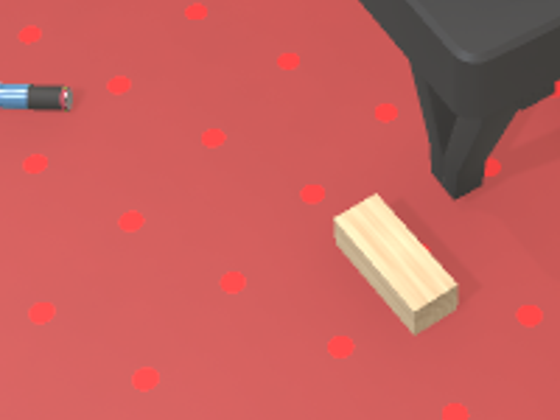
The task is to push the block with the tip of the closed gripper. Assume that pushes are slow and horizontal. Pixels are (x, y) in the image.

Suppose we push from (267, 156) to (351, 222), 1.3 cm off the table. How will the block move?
It slides along with almost no turn.
